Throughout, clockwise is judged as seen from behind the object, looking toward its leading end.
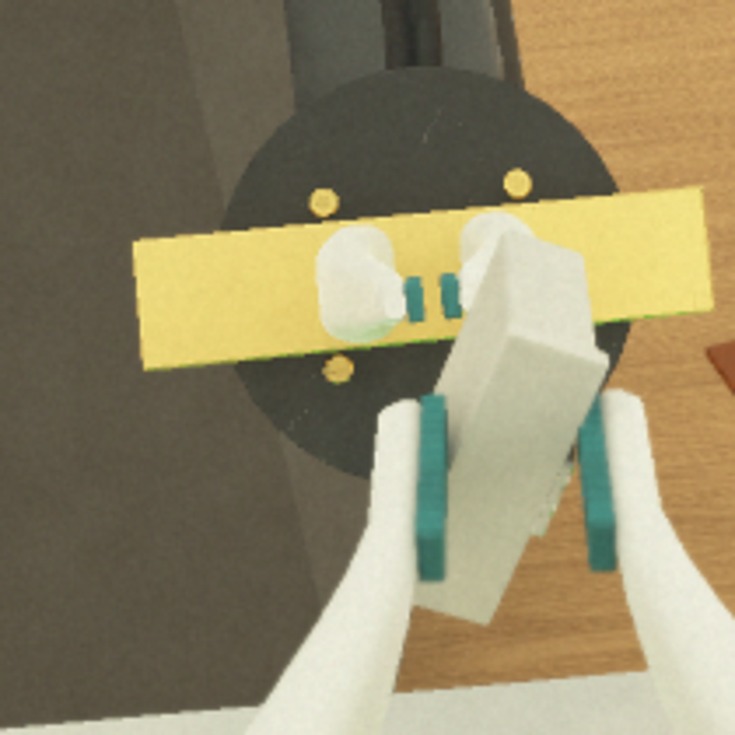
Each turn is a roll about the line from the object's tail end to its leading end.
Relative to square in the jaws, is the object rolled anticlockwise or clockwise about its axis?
Clockwise
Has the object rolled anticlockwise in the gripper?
No
